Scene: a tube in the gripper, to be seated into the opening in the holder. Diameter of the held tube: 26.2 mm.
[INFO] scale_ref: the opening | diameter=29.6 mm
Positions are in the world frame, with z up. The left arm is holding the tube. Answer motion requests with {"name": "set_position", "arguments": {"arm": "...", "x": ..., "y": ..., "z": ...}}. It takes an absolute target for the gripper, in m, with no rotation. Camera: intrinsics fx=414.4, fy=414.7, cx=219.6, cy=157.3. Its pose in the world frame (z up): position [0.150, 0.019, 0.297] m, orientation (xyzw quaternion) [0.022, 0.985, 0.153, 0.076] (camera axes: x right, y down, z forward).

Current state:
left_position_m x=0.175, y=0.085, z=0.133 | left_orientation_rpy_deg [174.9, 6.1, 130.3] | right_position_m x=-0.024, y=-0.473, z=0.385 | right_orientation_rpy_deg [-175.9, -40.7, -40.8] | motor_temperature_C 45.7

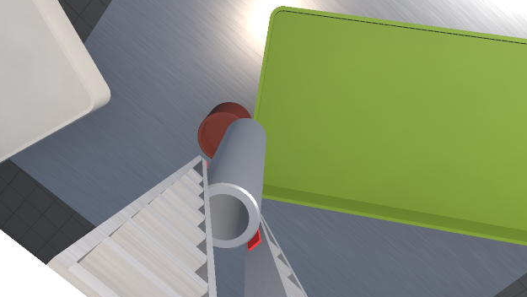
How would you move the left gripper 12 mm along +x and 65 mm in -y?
{"name": "set_position", "arguments": {"arm": "left", "x": 0.187, "y": 0.020, "z": 0.133}}

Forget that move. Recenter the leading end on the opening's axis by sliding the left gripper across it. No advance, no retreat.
{"name": "set_position", "arguments": {"arm": "left", "x": 0.191, "y": 0.086, "z": 0.133}}
